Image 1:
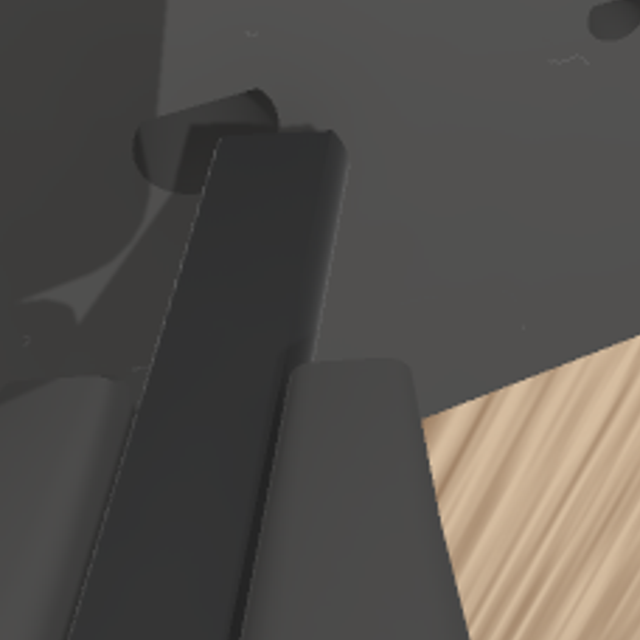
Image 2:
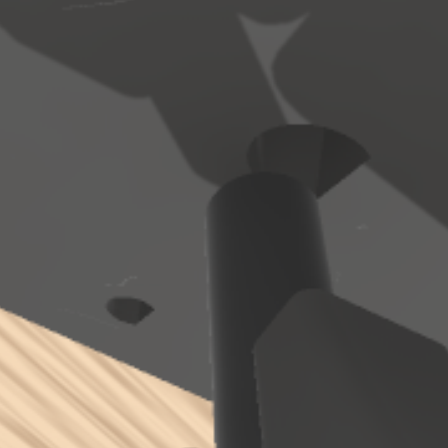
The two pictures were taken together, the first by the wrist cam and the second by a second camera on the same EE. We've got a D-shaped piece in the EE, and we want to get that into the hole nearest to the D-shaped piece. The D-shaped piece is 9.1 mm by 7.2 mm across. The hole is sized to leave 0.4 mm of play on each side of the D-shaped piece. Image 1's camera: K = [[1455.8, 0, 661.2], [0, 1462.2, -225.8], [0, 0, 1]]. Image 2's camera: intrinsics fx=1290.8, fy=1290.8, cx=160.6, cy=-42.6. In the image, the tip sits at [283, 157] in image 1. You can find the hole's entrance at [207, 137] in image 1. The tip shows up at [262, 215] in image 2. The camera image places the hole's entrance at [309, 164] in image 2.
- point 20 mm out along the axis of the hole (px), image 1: [264, 354]
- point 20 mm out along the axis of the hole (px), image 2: [274, 406]
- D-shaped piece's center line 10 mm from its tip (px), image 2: [272, 305]
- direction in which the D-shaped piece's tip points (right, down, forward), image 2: [0.00, -0.46, 0.89]
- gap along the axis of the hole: 3.0 mm
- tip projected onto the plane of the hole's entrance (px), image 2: [268, 183]
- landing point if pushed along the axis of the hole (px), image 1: [274, 129]
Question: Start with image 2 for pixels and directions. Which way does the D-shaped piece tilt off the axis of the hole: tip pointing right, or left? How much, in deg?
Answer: left, 10°
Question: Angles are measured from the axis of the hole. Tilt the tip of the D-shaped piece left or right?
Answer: Right
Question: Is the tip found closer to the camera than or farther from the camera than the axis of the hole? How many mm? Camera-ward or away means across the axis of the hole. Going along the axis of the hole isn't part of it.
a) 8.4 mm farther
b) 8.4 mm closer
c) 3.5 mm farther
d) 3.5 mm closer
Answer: c
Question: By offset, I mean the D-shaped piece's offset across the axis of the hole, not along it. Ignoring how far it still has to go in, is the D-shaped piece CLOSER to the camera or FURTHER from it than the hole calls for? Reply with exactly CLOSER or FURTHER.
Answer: FURTHER
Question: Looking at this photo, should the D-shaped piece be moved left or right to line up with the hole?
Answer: It should be moved right.
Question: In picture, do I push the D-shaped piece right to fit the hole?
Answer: Yes
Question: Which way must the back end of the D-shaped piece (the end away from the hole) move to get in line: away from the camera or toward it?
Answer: Away from the camera
